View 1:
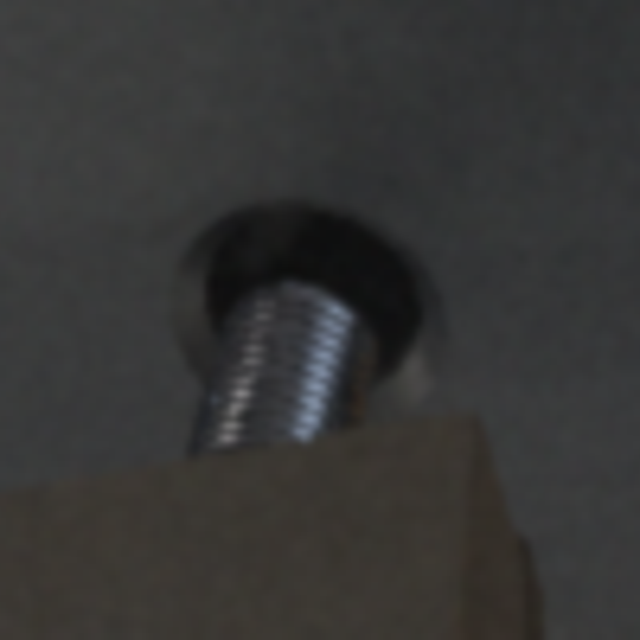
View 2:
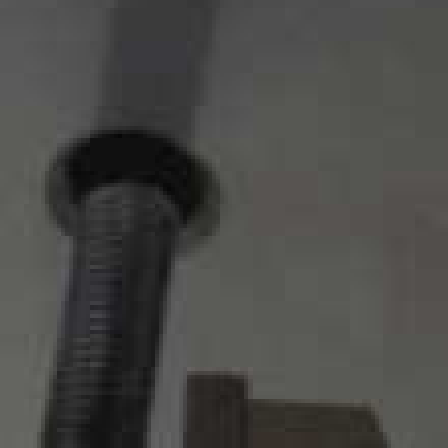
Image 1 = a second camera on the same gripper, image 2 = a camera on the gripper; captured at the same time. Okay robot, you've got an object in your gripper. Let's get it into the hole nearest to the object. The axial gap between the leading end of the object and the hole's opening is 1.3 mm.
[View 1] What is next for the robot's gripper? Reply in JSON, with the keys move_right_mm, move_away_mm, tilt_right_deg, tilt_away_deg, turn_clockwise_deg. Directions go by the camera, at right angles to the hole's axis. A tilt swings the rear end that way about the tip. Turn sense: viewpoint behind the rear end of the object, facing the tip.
{"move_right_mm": 0.0, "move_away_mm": 0.0, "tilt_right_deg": 0, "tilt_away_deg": 0, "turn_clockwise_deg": 0}
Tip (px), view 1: [299, 347]
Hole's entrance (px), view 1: [307, 320]
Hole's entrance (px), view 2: [132, 196]
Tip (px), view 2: [129, 218]
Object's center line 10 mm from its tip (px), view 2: [100, 401]
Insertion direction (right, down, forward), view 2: [0.17, -0.51, 0.84]
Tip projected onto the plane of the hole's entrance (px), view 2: [132, 196]
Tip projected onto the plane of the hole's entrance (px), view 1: [307, 320]
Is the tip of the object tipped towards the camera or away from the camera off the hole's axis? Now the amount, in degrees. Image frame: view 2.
0°
